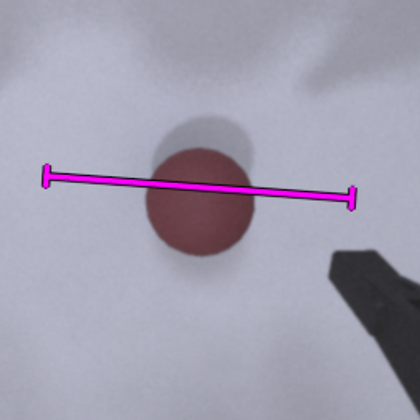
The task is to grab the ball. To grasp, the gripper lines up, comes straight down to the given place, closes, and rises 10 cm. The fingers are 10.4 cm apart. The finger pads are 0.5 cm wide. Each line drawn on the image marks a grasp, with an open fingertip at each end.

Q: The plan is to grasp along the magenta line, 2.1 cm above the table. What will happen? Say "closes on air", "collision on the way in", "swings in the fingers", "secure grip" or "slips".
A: secure grip
